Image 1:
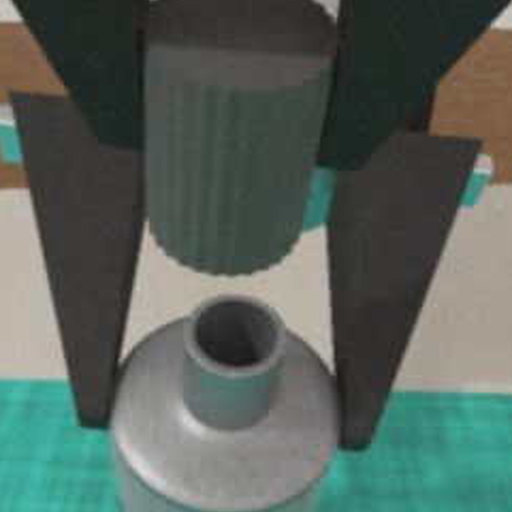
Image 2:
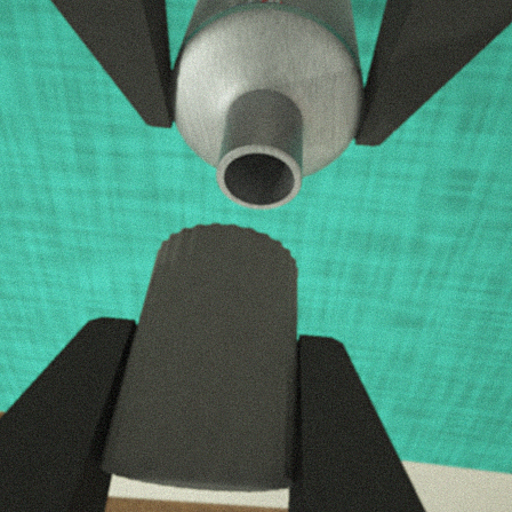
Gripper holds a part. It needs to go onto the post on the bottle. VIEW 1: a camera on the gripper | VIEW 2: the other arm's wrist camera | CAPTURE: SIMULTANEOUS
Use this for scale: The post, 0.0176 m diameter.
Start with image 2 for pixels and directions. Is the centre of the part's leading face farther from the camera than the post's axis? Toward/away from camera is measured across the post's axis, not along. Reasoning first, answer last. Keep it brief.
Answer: Image 2: leading end at [227, 268], post at [259, 180]
Image 1: leading end at [224, 218], post at [236, 332]
Let g be the gap along the axis, d the offset away from image 2's camera, and s the offset to the right in image 2
s ≈ -3.8 mm
In image 2 it looks 14.4 mm out along the axis: 0.69 g + 0.72 d + 0.02 s = 14.4
In image 1 it looks 16.3 mm out along the axis: 0.6 g - 0.8 d + 0.01 s = 16.3
Solving: g = 23.7 mm, d = -2.6 mm
Final answer: no

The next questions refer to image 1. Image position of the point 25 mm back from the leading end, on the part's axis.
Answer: [238, 65]

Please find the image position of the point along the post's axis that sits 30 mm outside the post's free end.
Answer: [252, 202]

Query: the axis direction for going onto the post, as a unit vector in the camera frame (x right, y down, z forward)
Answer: [-0.08, 0.54, 0.84]

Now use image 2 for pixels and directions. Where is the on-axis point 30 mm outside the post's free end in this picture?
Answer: [246, 313]

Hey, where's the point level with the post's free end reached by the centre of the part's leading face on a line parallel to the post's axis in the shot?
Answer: [241, 168]

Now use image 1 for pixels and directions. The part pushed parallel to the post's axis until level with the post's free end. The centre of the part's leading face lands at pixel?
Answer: [215, 317]
